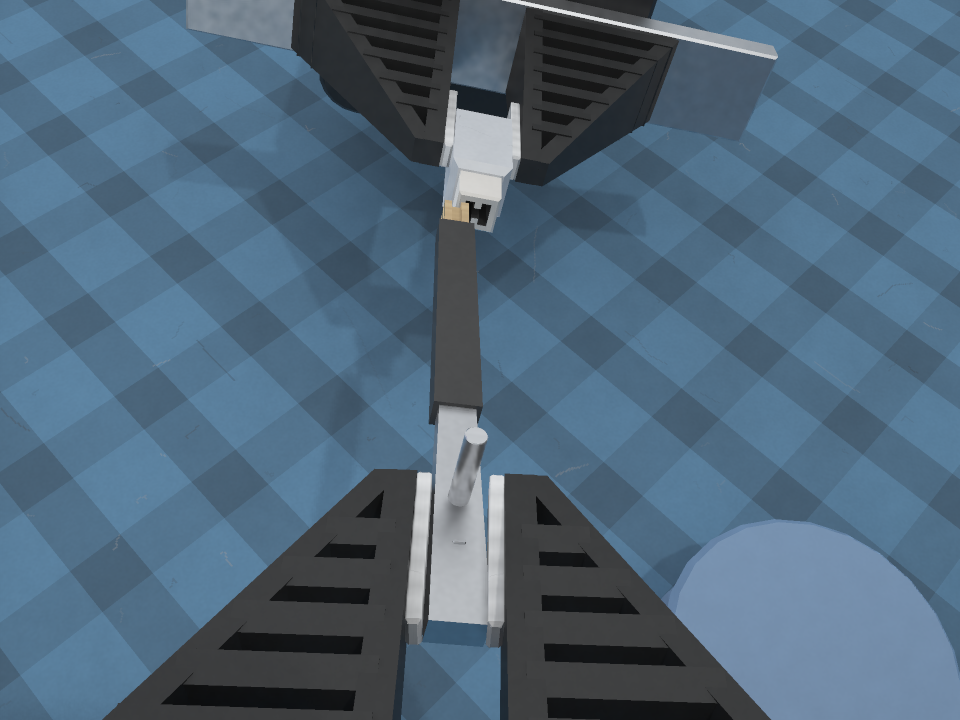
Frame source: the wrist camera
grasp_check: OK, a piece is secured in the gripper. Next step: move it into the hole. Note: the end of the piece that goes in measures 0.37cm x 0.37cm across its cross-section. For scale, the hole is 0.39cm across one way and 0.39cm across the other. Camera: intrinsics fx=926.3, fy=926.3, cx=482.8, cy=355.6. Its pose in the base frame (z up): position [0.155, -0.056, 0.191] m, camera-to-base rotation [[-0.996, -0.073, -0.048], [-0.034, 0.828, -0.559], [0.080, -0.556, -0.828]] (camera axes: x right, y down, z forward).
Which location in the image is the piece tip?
(454, 210)
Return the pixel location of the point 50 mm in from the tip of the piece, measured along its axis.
(455, 461)
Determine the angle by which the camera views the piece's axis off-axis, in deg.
35°
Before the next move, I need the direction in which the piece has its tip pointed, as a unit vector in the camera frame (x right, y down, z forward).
[-0.02, -0.69, 0.73]
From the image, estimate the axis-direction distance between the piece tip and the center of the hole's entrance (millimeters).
2 mm
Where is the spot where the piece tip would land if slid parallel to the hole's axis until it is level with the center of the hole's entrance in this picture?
(455, 201)
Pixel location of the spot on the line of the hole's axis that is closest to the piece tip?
(475, 222)
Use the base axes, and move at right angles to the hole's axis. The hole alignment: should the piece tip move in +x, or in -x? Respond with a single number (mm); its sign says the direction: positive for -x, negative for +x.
3
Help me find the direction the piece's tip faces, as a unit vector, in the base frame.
[0.04, -0.97, -0.22]
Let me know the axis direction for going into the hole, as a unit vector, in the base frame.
[0.00, -0.98, -0.22]
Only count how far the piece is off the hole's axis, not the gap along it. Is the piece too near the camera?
Yes
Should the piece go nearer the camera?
No
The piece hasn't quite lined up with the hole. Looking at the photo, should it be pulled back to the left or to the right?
It should be pulled back to the right.
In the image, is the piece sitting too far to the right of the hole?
No
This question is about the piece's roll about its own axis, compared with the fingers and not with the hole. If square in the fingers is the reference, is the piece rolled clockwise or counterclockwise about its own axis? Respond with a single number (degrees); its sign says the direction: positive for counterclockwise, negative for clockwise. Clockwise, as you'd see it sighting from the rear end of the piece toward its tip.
-9
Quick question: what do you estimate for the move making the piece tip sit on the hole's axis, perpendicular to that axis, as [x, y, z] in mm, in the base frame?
[-3.4, 0.4, -1.8]
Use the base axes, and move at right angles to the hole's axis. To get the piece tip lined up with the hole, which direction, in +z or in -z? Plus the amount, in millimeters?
-z, 2 mm
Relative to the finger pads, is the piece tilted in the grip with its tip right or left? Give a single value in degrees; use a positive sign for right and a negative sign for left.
-2
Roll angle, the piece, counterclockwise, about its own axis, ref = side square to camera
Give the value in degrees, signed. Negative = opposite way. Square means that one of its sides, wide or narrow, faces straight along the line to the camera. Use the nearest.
-10
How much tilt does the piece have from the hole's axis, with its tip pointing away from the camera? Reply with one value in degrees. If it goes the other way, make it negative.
0
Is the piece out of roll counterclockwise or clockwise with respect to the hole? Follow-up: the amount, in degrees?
counterclockwise, 1°
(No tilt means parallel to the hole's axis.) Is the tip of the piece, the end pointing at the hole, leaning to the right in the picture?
No
